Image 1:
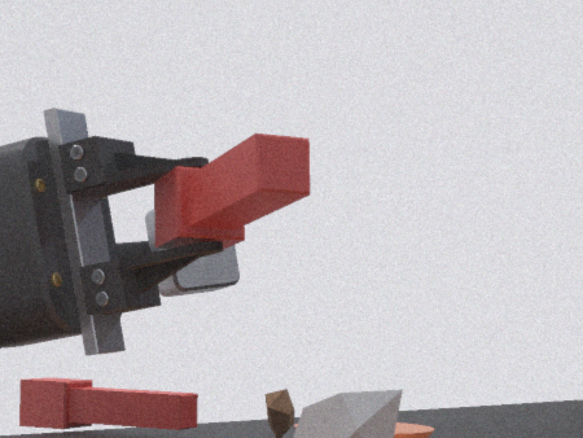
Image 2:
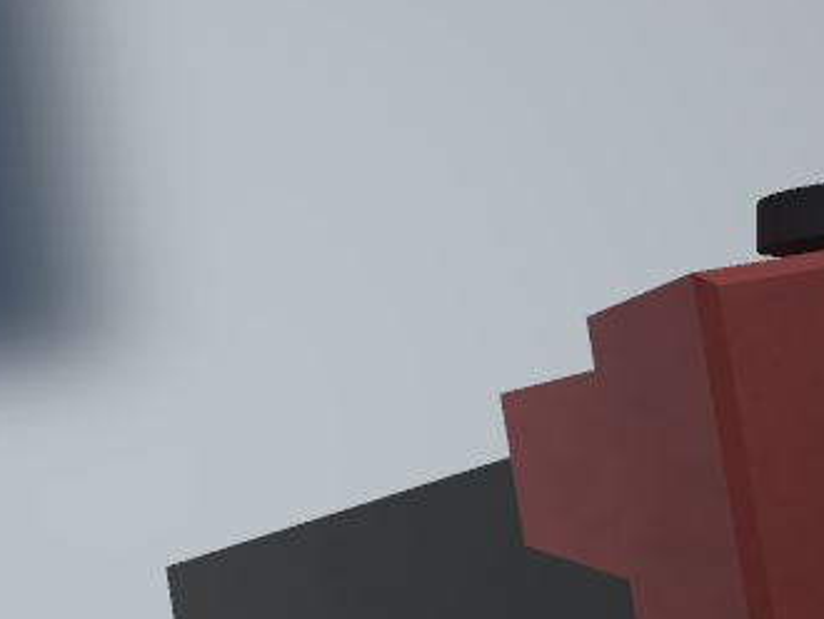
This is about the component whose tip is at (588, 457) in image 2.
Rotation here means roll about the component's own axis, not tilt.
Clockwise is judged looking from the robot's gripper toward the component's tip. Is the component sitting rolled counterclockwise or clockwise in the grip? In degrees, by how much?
counterclockwise, 9°
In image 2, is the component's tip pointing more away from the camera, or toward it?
away
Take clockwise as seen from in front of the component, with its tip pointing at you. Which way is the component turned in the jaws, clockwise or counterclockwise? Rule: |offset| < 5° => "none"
clockwise
